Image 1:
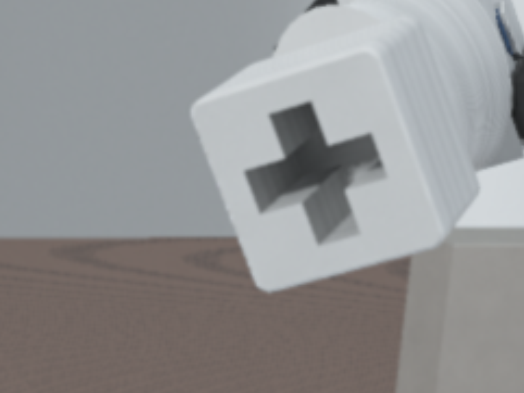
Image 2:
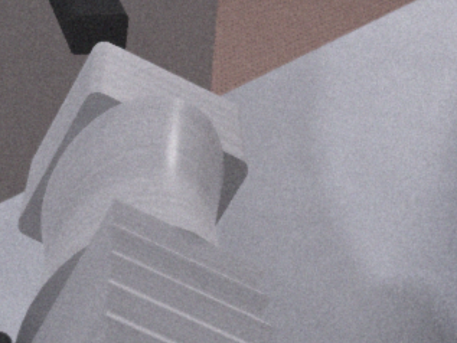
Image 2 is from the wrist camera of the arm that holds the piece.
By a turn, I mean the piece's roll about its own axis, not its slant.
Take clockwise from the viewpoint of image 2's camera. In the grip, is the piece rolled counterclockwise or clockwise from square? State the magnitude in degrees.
Clockwise, 24.7°
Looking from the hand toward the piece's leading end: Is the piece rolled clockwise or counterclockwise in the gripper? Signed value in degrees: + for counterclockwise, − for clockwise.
-24.7
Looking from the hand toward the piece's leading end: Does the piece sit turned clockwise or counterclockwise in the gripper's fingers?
Clockwise
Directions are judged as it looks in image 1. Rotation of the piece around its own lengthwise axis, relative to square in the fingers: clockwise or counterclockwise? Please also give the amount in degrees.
Counterclockwise, 24.7°
